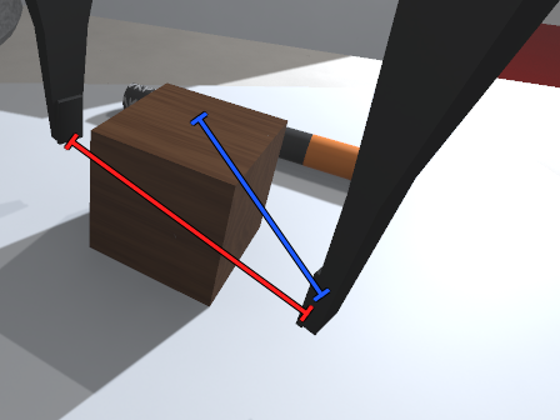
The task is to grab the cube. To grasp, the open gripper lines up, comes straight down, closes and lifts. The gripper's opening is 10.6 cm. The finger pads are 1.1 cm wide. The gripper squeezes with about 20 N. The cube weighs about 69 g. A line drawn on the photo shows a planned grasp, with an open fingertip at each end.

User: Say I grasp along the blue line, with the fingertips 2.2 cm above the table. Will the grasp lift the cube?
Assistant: No.
